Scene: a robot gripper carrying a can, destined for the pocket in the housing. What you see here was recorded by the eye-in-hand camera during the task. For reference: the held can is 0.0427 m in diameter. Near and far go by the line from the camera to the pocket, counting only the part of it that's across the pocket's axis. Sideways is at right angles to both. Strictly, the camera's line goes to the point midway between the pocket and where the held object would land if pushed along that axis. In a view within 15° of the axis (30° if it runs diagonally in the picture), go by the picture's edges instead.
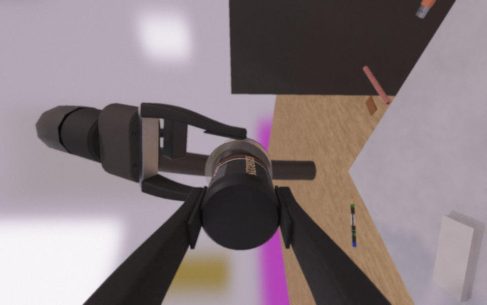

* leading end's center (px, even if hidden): [241, 178]
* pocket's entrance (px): [238, 174]
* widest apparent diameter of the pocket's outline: 50 px
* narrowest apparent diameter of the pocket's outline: 47 px
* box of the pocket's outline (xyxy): [213, 150, 262, 197]
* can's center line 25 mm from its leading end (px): [241, 194]
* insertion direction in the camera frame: [0.10, -0.20, 0.97]
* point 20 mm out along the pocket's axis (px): [234, 182]
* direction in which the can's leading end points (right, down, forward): [0.00, -0.28, 0.96]
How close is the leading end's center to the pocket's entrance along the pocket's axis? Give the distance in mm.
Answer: Hard to tell from this far: about 20 to 39 mm. A closer look would settle it.
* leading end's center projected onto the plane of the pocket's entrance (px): [244, 169]
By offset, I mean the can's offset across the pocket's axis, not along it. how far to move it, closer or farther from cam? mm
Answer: farther, 6 mm
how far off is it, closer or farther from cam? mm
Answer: closer, 6 mm
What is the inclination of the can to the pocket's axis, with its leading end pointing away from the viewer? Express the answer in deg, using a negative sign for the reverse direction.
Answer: -2.0
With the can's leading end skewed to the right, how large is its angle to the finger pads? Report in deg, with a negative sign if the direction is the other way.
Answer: 0.0
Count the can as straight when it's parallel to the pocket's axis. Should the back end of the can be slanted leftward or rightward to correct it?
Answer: It should be slanted leftward.
